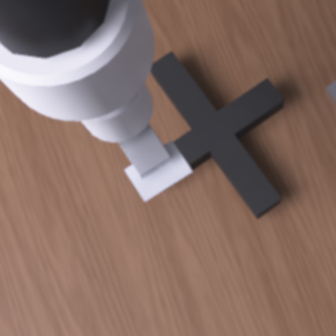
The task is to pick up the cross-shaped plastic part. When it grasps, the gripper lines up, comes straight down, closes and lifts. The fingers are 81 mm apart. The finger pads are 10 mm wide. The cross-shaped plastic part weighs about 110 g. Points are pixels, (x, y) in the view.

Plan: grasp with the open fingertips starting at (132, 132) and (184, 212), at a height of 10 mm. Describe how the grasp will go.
It's held firmly, and lifts cleanly.
